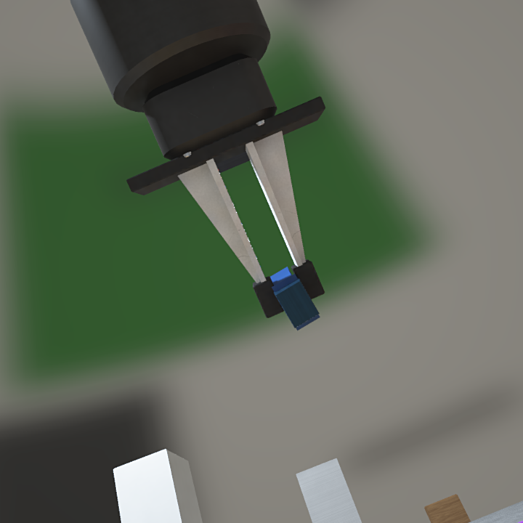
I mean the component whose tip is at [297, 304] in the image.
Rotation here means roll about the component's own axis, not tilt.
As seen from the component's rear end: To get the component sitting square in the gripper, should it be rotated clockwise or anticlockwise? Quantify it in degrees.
7° anticlockwise
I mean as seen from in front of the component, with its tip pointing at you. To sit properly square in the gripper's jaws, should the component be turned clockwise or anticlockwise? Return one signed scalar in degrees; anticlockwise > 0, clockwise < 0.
-7
